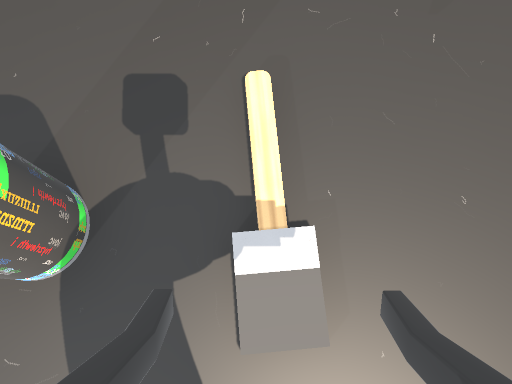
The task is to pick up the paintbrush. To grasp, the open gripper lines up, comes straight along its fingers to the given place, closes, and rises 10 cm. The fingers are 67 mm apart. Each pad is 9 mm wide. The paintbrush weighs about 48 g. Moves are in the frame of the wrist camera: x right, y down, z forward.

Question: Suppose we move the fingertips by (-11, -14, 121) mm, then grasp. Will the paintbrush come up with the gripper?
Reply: No.

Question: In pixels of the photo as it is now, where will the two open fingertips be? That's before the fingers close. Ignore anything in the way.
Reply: (196, 225) and (302, 226)

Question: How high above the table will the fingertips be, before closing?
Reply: 8 mm

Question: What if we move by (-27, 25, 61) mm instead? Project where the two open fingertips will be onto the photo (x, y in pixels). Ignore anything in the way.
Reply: (145, 318) and (284, 319)
